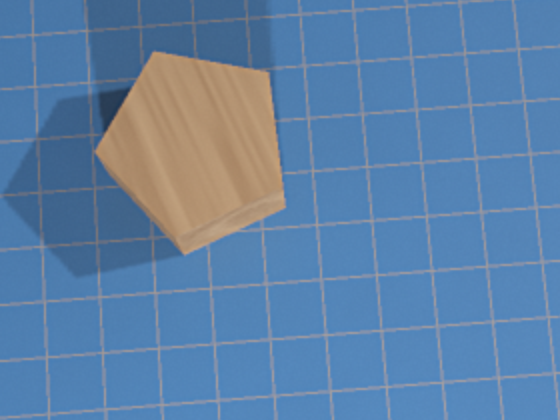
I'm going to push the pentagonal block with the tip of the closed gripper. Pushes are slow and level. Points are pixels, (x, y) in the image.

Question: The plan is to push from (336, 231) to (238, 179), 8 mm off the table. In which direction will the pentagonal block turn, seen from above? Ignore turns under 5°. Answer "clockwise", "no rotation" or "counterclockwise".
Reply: no rotation

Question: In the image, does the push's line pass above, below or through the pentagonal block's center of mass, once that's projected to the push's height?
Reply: Through it

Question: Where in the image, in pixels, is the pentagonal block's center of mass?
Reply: (199, 151)
